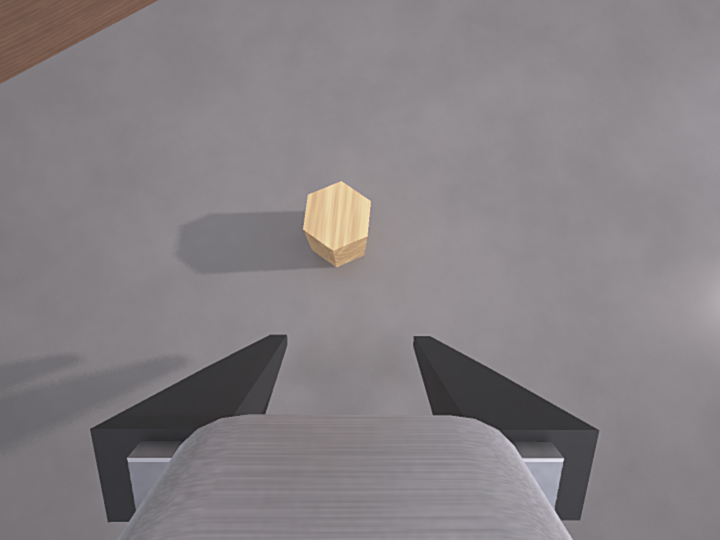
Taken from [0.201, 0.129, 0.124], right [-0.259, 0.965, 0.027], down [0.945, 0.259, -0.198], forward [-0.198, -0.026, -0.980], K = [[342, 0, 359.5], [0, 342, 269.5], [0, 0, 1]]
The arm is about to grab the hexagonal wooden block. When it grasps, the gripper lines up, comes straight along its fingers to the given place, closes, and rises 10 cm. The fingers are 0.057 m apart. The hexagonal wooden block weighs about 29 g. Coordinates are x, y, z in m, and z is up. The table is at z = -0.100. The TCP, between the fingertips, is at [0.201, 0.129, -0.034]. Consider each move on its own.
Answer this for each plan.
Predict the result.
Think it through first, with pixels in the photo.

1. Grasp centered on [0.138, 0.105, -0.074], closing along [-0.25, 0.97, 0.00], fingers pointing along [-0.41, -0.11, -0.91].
Open fingertips: [292, 225] and [386, 227]
Their height above the table: 0.026 m
Way in: clear.
The fingers overlap it by 0.021 m from their tips.
Width at the pads: 0.035 m
Once gripped, the pads press on it head-on.
Weight: about 29 g
Center of mass: [338, 227]
The pads can hold that.
Answer: It's held firmly, and lifts cleanly.

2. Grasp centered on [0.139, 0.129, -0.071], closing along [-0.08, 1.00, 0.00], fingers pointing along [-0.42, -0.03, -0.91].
Open fingertips: [329, 228] and [424, 246]
Their height above the table: 0.029 m
Way in: a finger hits the hexagonal wooden block at [315, 234].
Answer: A finger hits the hexagonal wooden block on the way in.

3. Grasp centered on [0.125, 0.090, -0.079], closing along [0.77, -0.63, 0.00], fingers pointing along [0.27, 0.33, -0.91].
Open fingertips: [284, 229] and [359, 180]
Their height above the table: 0.021 m
Way in: clear.
The fingers overlap it by 0.007 m from their tips.
They only catch its edge, so the first finger pushes it aside.
Answer: A finger catches its edge, and pushes it aside.

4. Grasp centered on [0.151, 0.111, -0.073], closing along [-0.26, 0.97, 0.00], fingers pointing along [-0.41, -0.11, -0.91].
Open fingertips: [295, 248] and [390, 249]
Their height above the table: 0.027 m
Way in: clear.
The fingers overlap it by 0.018 m from their tips.
They meet a corner or a slope.
That's too steep for friction to hold.
Answer: It slips out as the fingers close.

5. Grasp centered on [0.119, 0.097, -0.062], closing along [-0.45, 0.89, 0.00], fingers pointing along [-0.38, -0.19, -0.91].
Open fingertips: [286, 195] and [382, 177]
Their height above the table: 0.038 m
Way in: clear.
The fingers overlap it by 0.008 m from their tips.
They meet a corner or a slope.
That's too steep for friction to hold.
Answer: It slips out of the fingers as they lift.

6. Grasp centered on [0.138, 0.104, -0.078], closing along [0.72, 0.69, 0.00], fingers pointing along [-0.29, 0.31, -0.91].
Open fingertips: [317, 189] and [360, 267]
Their height above the table: 0.022 m
Way in: clear.
The fingers overlap it by 0.025 m from their tips.
Width at the pads: 0.035 m
Once gripped, the pads press on it head-on.
Weight: about 29 g
Center of mass: [338, 227]
The pads can hold that.
Answer: It's held firmly, and lifts cleanly.
